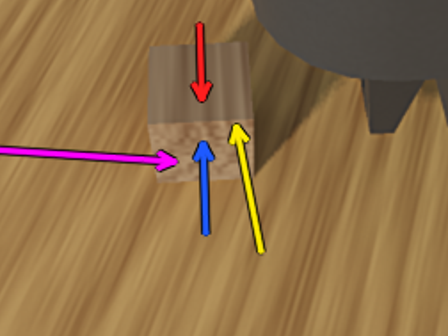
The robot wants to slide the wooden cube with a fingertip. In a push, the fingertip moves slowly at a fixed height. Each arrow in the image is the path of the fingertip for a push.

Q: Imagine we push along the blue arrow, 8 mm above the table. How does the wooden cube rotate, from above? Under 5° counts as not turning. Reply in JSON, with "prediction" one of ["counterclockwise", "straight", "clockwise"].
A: {"prediction": "straight"}
